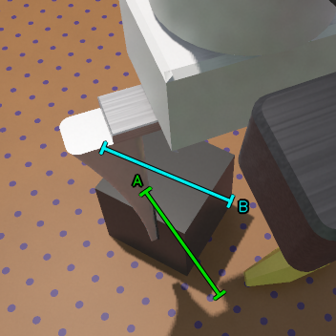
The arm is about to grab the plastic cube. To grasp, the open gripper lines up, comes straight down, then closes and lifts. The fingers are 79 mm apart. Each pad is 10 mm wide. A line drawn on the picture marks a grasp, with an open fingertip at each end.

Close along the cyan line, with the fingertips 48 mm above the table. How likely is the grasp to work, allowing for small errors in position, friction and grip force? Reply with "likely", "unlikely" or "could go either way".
likely
